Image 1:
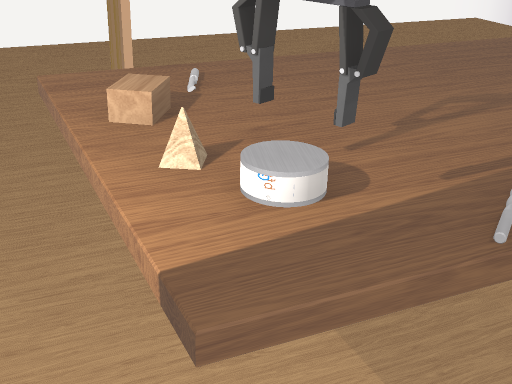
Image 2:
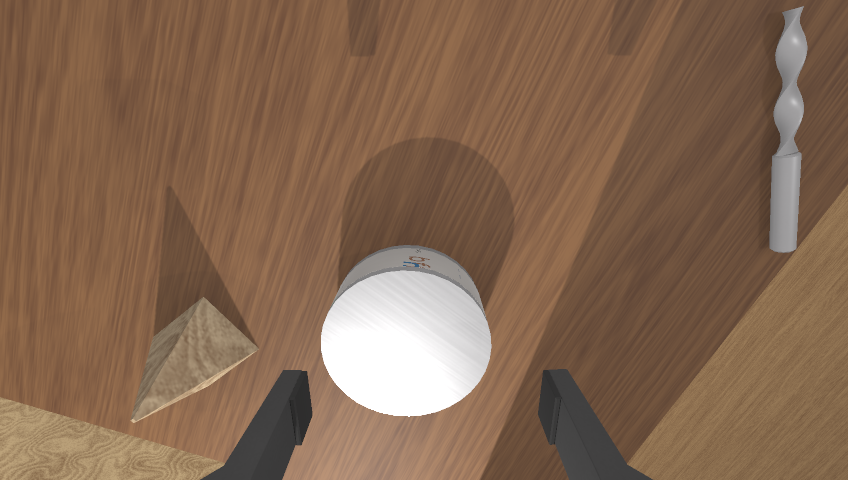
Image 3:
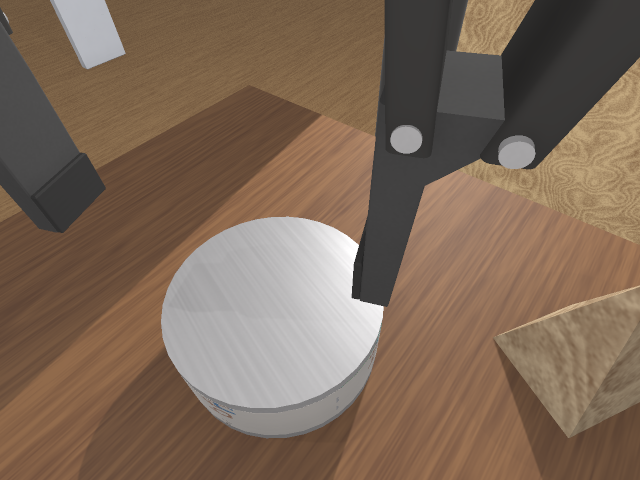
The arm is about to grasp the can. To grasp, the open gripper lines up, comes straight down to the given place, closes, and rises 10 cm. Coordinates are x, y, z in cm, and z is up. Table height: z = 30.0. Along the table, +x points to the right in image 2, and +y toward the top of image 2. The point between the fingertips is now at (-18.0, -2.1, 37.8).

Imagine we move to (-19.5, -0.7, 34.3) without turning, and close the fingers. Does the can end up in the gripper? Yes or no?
No

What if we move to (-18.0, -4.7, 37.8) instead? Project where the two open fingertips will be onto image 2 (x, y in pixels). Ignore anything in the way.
(316, 444) and (533, 444)
